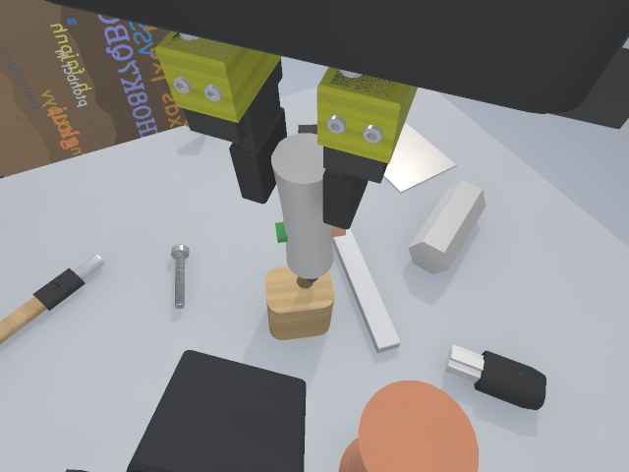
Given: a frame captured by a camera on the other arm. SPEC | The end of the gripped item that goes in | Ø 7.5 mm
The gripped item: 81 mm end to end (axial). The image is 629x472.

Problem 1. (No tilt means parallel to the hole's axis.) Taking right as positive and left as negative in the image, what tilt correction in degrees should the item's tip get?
-3°
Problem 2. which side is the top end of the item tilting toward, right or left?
left
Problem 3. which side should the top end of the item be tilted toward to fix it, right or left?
right
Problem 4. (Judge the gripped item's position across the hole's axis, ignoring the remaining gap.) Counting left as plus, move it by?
2.6 mm
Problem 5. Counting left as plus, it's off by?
-2.6 mm
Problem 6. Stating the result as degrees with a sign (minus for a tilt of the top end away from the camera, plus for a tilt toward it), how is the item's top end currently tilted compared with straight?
+6°
